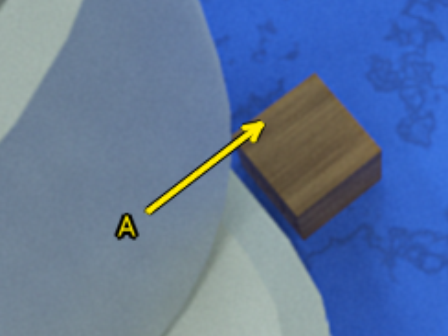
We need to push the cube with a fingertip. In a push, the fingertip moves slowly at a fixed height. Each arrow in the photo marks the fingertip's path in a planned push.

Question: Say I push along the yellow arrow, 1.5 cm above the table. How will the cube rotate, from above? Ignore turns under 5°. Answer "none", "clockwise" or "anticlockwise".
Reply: clockwise
